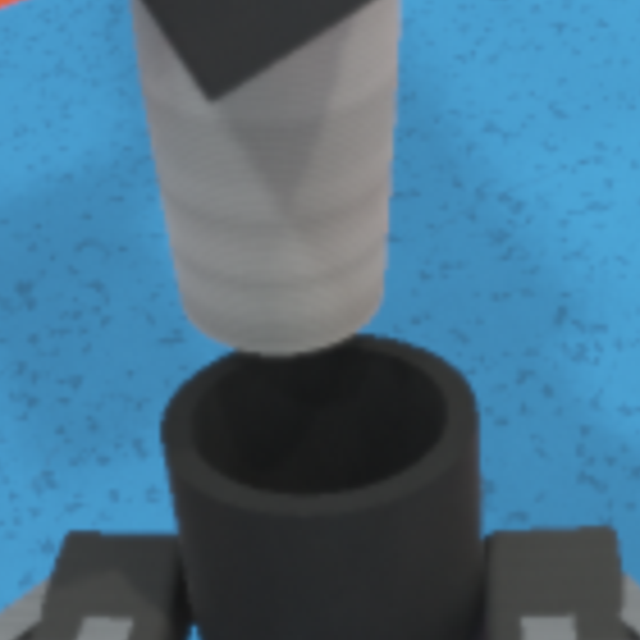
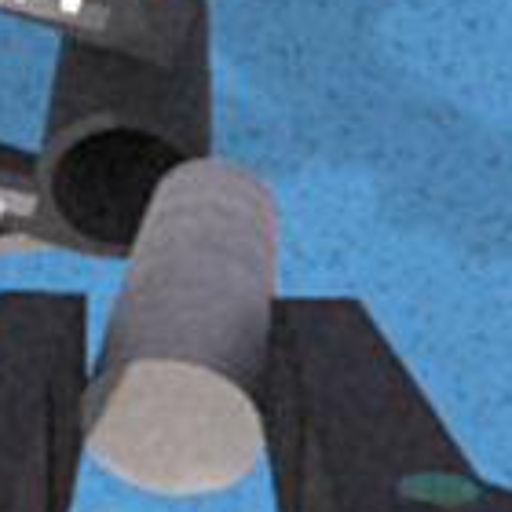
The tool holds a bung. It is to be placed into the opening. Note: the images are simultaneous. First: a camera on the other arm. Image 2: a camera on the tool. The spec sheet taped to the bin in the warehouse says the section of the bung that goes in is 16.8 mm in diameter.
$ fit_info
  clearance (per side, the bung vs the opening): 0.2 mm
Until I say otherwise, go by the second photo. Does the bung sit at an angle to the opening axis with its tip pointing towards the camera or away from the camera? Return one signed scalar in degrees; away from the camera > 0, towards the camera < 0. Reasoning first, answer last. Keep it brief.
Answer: Tip at x=215, y=212
30 mm back along its center line: x=178, y=386
If it were straight, that would be at x=217, y=387
The difference has a component of 1.9 px away from the camera
At about 7.5 px/mm, that's 1.9 / 7.5 = 0.3 mm
Its rear end leans asin(0.3 / 30) = 1° that way, so its tip points towards the camera
Answer: -1

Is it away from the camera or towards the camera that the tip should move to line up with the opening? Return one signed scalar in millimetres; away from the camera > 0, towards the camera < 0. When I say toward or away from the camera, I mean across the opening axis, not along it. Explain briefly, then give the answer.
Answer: The second photo: tip at x=215, y=212, opening at x=123, y=188
The first photo: tip at x=281, y=289, opening at x=318, y=415
Let g be the gap along the axis, d the offset away from the second photo's camera, and s the offset to the right in the second photo
s ≈ 10.9 mm
In the second photo it looks 1.8 mm out along the axis: 0.56 g + 0.83 d - 0.05 s = 1.8
In the first photo it looks 9.2 mm out along the axis: 0.82 g + 0.11 d + 0.56 s = 9.2
Solving: g = 3.7 mm, d = 0.3 mm
Answer: -0.3

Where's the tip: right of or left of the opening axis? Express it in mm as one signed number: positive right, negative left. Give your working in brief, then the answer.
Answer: Tip at x=215, y=212, opening at x=123, y=188
Gap along the axis ≈ 3.7 mm
Pushed straight in, it lands at x=215, y=194
Its miss has a component of 92.7 px right
Scale that way ≈ 8.5 px/mm
Offset = 92.7 / 8.5 = 10.9 mm
Answer: 10.9

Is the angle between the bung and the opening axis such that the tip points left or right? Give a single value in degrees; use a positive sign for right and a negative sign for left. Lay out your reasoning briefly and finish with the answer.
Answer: Tip at x=215, y=212
30 mm back along its center line: x=178, y=386
If it were straight, that would be at x=217, y=387
The difference has a component of 39.0 px left
At about 10.13 px/mm, that's 39.0 / 10.13 = 3.8 mm
Its rear end leans asin(3.8 / 30) = 7° that way, so its tip points right
Answer: 7
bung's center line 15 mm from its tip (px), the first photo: x=270, y=106
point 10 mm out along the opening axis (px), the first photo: x=305, y=284
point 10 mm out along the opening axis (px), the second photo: x=118, y=238
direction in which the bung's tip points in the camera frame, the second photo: [0.17, -0.58, 0.80]
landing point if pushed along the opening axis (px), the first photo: x=286, y=333

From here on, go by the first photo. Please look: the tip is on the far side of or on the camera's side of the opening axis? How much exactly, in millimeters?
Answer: far side, 10.8 mm
